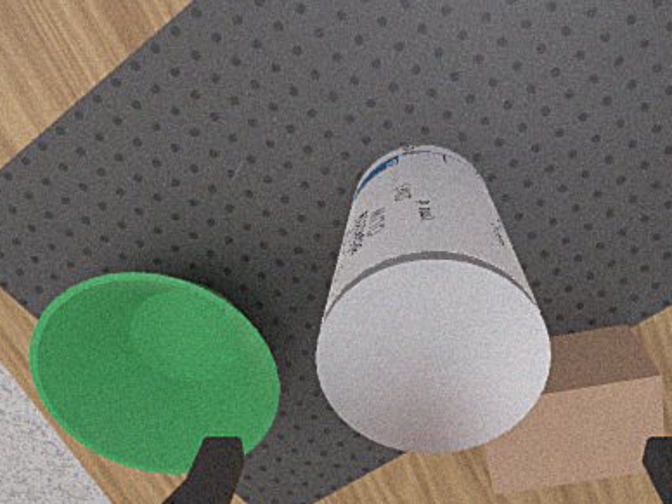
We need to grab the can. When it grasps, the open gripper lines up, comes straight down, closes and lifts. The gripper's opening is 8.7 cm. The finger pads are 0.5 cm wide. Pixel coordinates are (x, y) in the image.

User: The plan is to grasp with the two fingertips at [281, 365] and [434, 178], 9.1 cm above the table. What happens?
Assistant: It slips out as the fingers close.
